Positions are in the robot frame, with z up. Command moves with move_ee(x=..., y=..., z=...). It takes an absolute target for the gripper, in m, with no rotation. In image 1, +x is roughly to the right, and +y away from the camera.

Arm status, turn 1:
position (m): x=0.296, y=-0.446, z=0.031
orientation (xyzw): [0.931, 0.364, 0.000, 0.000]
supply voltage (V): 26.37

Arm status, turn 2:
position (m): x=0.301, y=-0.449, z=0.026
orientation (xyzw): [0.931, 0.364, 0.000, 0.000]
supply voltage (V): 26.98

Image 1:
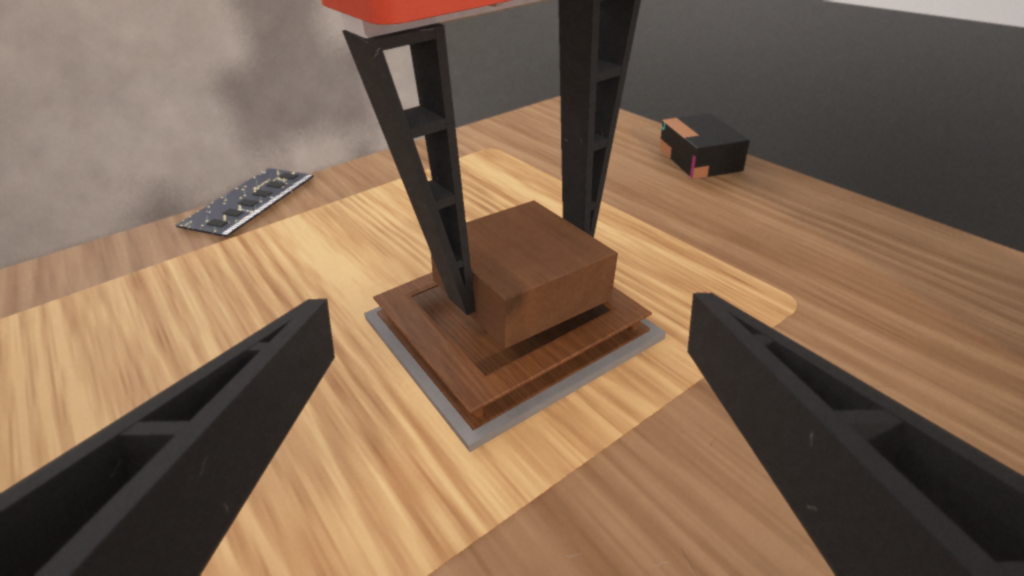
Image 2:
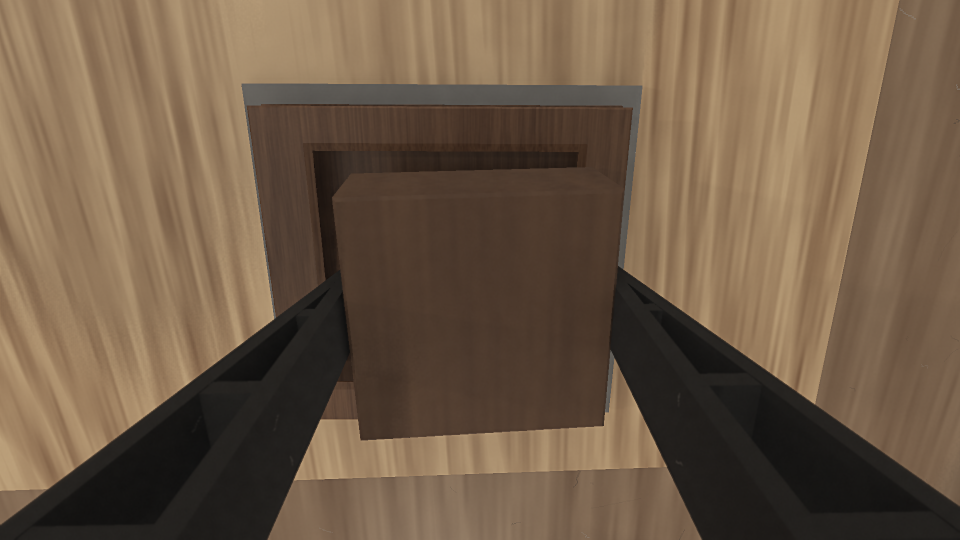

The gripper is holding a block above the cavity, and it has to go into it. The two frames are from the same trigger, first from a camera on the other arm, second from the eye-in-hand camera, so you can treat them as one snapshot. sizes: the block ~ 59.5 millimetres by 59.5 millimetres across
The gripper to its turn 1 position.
move_ee(x=0.296, y=-0.446, z=0.031)
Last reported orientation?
[0.931, 0.364, 0.000, 0.000]
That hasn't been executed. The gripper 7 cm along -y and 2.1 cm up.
move_ee(x=0.301, y=-0.519, z=0.047)
